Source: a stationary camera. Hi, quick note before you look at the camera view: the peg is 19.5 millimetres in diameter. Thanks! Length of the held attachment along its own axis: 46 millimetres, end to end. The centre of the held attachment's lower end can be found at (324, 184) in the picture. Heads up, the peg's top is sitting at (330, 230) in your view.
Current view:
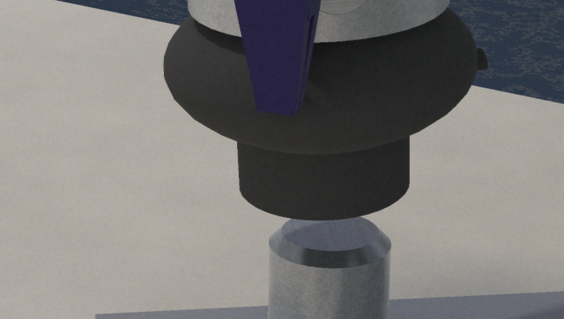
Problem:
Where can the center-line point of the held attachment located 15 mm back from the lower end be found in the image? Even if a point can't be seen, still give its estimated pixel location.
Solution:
(321, 90)
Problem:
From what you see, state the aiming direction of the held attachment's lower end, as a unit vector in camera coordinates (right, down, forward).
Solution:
[0.03, 0.93, 0.37]
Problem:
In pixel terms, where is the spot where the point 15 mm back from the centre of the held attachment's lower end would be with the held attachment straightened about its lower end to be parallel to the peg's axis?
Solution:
(326, 89)
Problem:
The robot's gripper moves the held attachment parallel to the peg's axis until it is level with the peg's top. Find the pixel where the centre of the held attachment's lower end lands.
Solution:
(322, 256)
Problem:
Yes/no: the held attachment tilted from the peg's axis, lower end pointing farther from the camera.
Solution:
yes
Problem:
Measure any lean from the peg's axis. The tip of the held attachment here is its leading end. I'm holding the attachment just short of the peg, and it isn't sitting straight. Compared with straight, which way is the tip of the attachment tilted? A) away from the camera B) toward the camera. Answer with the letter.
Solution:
A
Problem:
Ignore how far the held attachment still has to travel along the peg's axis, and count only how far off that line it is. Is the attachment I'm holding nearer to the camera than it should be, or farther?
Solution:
It's nearer than it should be.
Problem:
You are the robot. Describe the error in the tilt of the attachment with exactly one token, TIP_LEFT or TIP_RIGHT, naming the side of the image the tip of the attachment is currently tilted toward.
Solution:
TIP_RIGHT
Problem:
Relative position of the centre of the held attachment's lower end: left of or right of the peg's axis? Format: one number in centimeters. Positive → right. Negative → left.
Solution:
-0.1
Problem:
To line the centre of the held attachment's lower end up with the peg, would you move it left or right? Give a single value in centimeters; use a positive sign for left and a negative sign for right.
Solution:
-0.1
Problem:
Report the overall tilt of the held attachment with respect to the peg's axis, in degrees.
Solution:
4
